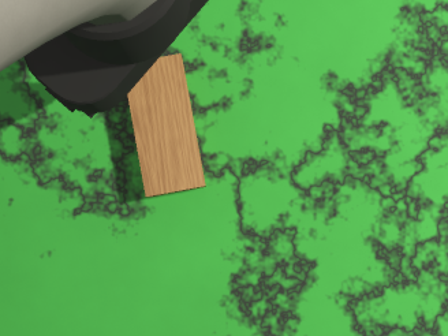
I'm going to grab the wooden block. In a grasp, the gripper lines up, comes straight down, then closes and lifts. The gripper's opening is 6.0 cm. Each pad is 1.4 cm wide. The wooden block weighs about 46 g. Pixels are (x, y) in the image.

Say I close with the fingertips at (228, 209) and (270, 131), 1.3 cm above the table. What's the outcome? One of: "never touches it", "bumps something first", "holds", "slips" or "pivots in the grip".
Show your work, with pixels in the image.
Way in: clear.
Between the pads: nothing. They close 1.4 cm to the side of it.
Answer: never touches it
